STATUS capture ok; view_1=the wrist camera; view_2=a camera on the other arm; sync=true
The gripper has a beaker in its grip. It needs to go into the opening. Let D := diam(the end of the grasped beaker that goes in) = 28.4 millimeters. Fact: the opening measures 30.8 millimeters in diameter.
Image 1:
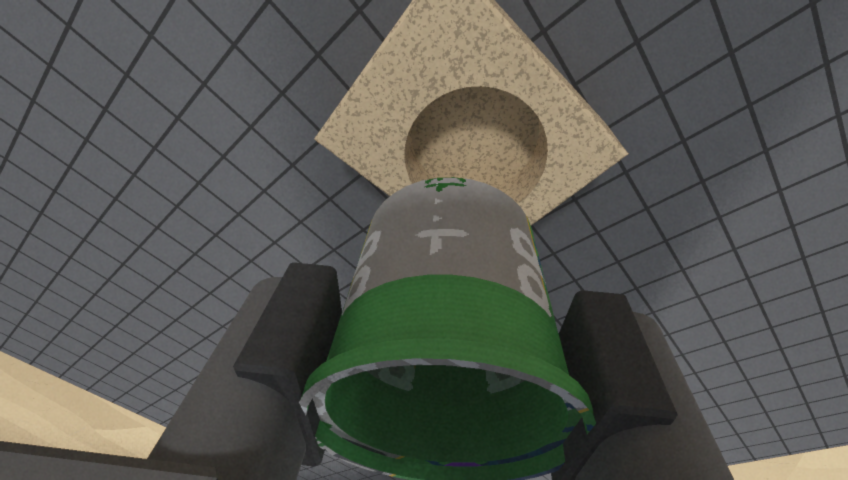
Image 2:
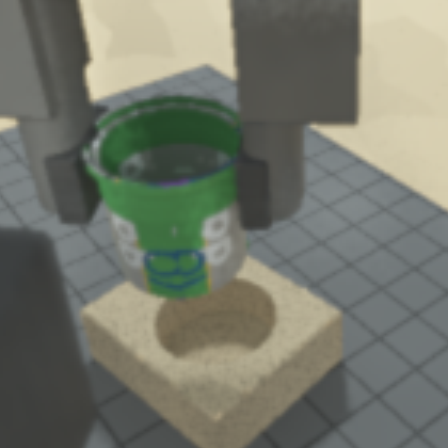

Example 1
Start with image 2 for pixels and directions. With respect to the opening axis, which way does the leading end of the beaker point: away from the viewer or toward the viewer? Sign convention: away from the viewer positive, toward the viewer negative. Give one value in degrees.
4
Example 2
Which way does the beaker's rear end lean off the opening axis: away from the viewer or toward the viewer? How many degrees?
toward, 4°
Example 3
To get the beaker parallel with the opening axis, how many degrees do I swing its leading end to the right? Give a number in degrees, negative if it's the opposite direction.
0
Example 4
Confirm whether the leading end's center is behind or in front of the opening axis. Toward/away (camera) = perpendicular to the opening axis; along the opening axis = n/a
in front
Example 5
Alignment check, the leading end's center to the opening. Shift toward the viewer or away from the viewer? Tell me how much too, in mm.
away, 3 mm
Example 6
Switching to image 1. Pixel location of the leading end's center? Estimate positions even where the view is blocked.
(449, 246)
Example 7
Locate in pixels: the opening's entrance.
(474, 159)
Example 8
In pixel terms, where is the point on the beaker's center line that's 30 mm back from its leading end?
(443, 421)
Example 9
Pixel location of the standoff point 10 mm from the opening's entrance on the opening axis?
(474, 182)
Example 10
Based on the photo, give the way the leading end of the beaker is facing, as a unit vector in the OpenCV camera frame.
[0.07, -0.67, 0.74]
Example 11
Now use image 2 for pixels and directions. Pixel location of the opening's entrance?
(216, 317)
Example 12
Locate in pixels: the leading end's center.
(184, 252)
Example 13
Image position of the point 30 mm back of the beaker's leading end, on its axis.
(168, 143)
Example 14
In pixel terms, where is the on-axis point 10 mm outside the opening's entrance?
(212, 287)
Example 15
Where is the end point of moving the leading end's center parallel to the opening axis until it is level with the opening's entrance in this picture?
(196, 330)
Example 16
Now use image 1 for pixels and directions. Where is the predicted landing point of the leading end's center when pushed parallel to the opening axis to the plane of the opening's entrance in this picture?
(453, 177)
